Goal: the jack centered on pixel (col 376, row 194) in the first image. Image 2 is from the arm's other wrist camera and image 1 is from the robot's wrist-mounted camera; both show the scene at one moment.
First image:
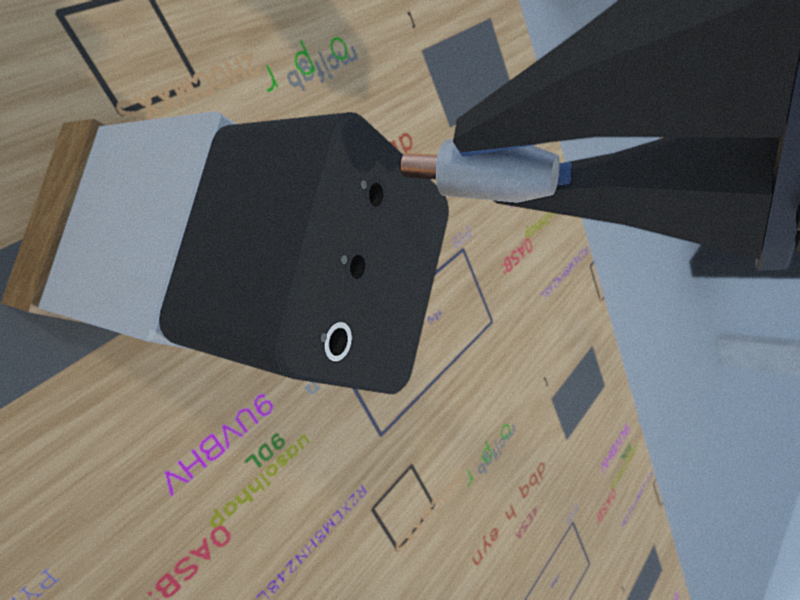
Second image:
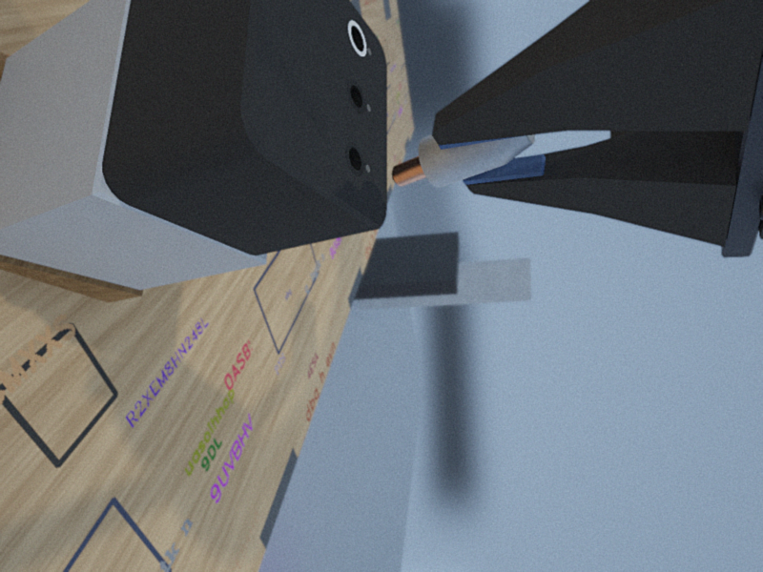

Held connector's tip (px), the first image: [403, 165]
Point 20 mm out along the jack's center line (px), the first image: [445, 195]
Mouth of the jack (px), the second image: [355, 159]
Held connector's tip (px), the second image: [396, 176]
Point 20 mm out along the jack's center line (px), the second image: [425, 137]
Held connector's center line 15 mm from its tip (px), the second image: [447, 157]
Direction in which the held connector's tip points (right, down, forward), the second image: [-0.79, 0.17, 0.59]
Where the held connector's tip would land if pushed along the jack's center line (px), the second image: [364, 185]
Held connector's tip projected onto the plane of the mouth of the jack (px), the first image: [370, 165]

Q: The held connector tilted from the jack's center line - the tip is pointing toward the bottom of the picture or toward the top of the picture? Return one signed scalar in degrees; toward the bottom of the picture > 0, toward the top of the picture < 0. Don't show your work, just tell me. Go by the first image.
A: -4.4

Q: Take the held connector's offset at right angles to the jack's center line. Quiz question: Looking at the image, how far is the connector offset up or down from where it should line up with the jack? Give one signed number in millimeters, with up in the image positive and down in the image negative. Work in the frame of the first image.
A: +6.9 mm

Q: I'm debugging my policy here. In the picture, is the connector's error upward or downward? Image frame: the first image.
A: Upward

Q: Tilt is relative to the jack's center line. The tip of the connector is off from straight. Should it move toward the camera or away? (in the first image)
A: away

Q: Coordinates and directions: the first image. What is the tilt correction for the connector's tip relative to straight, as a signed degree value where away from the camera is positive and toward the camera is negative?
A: +7.6°

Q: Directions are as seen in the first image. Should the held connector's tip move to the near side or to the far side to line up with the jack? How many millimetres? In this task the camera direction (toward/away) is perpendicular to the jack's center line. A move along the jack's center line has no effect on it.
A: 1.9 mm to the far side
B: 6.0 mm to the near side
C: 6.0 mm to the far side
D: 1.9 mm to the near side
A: A

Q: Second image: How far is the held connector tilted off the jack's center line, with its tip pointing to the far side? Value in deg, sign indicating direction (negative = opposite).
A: 6.9

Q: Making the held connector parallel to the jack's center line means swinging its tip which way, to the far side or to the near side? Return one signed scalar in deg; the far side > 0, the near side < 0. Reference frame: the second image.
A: -6.9
